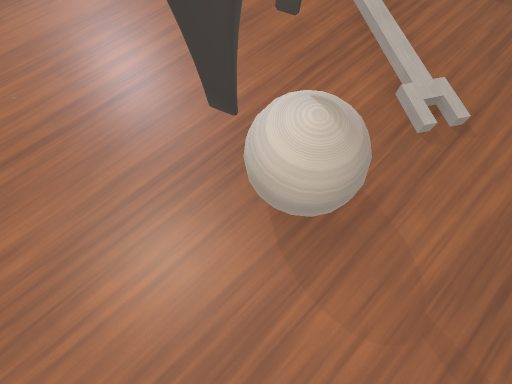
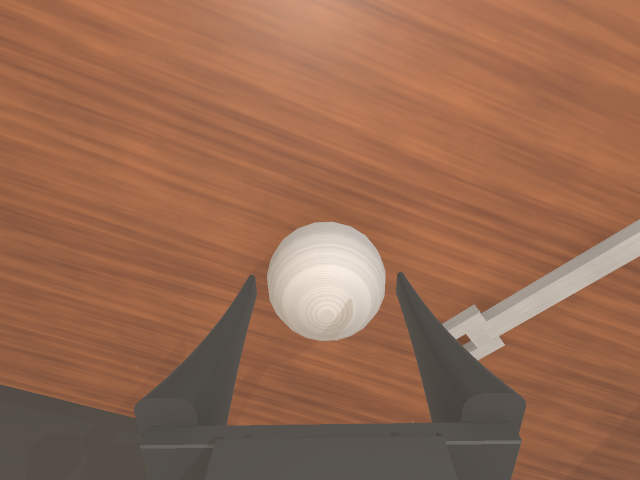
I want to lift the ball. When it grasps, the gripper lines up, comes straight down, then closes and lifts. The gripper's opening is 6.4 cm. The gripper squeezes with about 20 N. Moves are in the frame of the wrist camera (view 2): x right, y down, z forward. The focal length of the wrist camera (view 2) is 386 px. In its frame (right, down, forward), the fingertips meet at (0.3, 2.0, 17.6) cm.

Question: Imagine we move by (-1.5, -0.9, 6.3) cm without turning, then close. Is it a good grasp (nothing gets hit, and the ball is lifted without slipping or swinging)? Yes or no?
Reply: No

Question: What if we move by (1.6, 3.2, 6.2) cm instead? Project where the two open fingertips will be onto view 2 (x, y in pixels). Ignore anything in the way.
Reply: (298, 324) and (402, 323)

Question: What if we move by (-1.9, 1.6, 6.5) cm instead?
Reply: (242, 299) and (345, 297)

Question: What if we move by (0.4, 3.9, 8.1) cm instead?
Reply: (282, 329) and (378, 327)

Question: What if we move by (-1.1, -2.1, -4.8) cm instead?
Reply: (199, 238) and (392, 234)

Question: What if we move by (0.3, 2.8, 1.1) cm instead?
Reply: (266, 340) and (398, 337)

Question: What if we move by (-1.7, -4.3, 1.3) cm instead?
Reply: (226, 194) and (356, 192)

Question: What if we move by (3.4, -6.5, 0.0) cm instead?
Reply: (331, 143) and (472, 139)

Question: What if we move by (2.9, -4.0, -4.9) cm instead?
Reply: (318, 180) and (514, 176)
